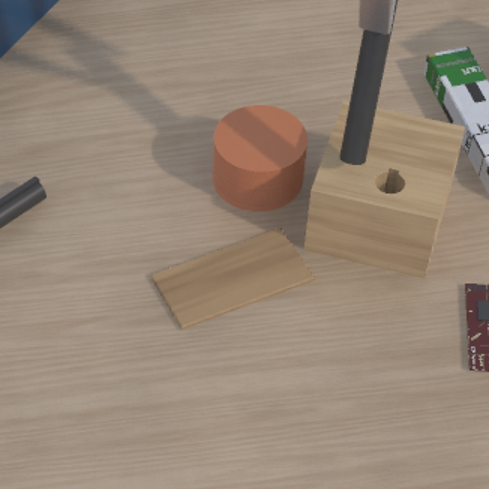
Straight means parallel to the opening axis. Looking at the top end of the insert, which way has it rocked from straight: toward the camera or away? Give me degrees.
Away from the camera, 21°
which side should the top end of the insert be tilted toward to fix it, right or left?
left
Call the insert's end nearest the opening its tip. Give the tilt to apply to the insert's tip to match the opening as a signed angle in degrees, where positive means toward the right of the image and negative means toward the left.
+2°
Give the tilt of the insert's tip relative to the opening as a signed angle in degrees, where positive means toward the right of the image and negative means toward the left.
-2°
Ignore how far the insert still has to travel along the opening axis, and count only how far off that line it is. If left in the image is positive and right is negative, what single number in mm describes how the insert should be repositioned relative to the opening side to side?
-16.5 mm
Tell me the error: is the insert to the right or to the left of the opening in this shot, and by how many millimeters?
To the left, 16.5 millimeters
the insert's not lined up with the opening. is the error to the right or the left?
to the left
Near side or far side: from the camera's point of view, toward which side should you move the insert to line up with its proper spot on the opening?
Near side
